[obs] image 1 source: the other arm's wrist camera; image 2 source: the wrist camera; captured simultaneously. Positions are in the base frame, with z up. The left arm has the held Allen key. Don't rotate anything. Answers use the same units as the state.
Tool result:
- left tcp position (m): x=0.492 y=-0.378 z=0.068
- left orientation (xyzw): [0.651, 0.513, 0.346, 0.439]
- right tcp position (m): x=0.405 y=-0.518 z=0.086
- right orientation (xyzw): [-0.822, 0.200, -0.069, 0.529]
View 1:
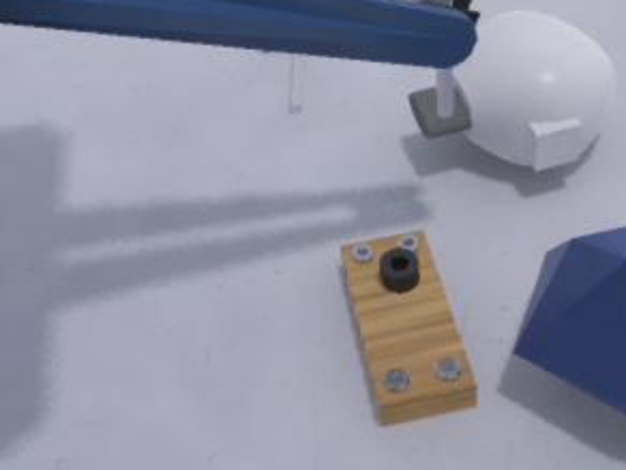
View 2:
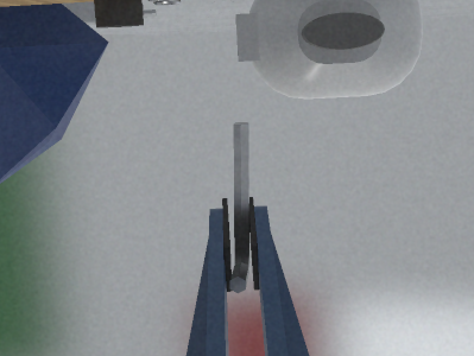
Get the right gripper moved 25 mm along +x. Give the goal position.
x=0.430 y=-0.518 z=0.086
